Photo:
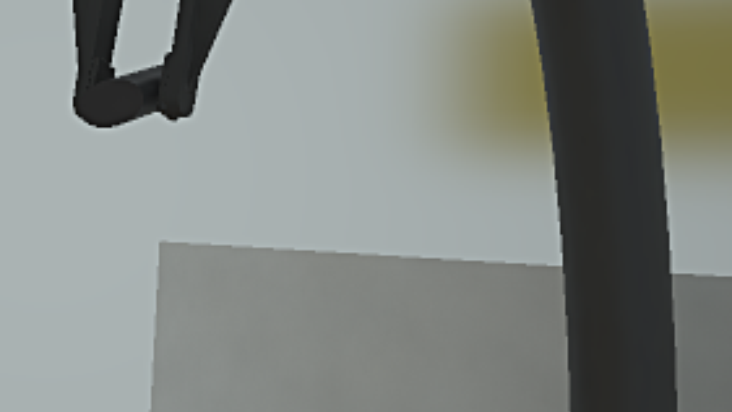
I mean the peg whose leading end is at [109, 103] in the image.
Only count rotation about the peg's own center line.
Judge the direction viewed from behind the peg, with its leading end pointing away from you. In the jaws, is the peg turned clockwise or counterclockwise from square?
clockwise
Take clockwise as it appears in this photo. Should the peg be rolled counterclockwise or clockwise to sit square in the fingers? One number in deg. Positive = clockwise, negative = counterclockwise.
13
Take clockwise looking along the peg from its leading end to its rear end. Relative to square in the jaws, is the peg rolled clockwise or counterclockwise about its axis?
counterclockwise
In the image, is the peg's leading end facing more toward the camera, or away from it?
toward
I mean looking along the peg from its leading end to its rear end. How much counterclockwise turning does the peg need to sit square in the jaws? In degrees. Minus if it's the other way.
-13
